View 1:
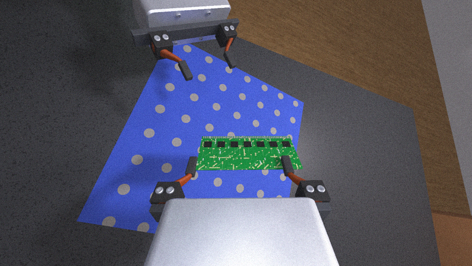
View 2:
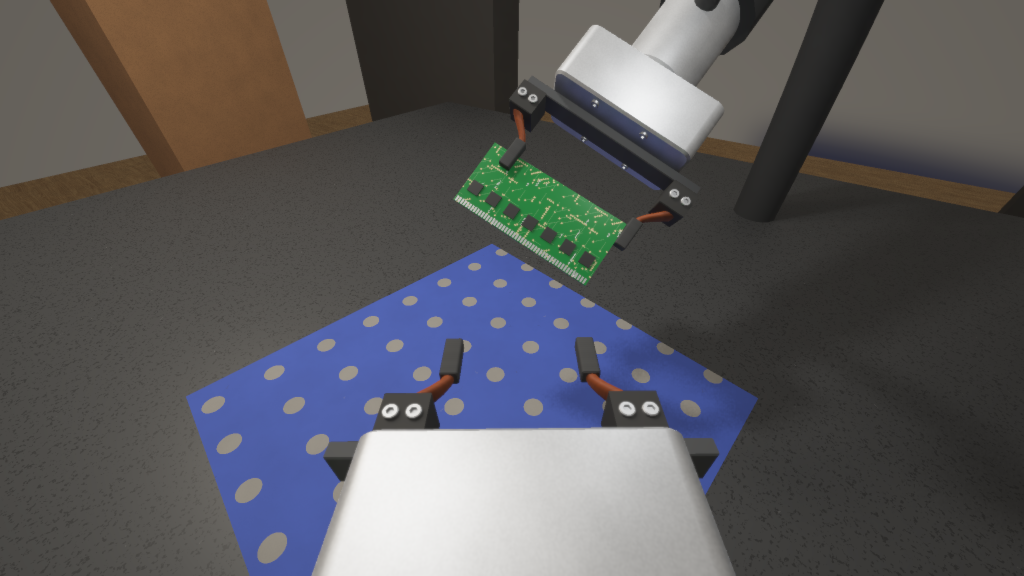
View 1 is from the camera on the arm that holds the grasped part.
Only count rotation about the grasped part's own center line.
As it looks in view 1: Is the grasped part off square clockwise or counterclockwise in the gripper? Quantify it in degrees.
clockwise, 2.4°

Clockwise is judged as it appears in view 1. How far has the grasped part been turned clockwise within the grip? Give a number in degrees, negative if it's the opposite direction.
2.4

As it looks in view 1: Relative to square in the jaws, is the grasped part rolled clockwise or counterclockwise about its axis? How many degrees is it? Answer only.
clockwise, 2.4°
